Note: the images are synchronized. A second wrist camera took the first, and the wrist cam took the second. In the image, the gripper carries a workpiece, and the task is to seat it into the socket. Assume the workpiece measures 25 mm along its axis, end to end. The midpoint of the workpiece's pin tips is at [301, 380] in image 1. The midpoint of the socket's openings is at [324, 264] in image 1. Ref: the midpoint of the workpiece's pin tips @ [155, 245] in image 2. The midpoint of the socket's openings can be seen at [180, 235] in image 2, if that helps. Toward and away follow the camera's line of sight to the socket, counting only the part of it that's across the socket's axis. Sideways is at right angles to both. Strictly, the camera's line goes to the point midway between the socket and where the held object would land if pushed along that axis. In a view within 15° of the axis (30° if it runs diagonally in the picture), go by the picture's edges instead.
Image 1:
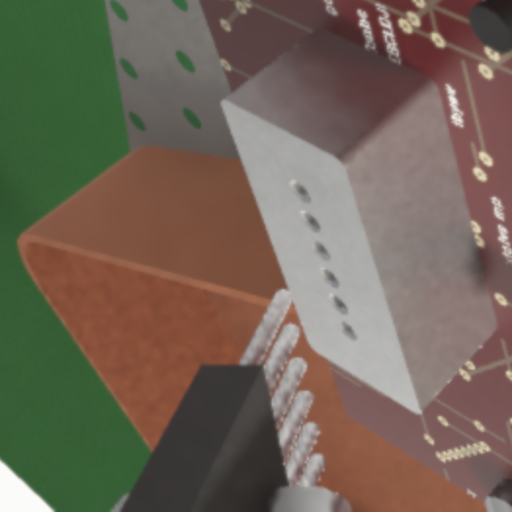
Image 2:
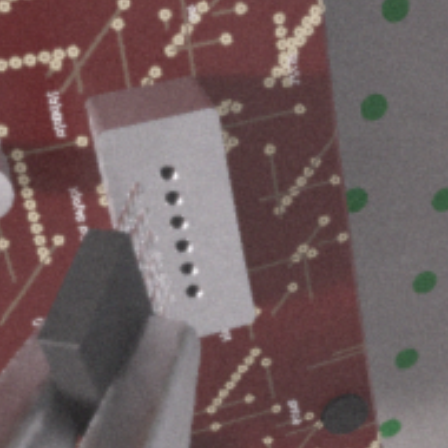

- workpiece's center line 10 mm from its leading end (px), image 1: [254, 484]
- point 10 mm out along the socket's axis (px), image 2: [201, 278]
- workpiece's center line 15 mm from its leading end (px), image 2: [117, 342]
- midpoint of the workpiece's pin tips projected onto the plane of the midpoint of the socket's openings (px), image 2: [142, 214]
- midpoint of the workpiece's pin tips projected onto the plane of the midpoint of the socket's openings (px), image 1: [368, 314]
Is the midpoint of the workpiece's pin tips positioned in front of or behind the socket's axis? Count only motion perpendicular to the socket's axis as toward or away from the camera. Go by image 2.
in front
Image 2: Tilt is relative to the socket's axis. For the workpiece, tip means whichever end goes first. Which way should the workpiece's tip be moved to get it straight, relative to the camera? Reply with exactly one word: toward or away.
away
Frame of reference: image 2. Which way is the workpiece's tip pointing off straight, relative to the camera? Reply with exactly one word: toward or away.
toward
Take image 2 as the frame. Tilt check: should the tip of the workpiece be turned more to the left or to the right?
left
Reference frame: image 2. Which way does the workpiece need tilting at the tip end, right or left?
Left
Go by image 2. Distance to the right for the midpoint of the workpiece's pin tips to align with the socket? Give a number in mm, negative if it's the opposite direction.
3.2
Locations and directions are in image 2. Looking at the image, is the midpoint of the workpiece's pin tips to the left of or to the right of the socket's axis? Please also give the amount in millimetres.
left, 3.2 mm
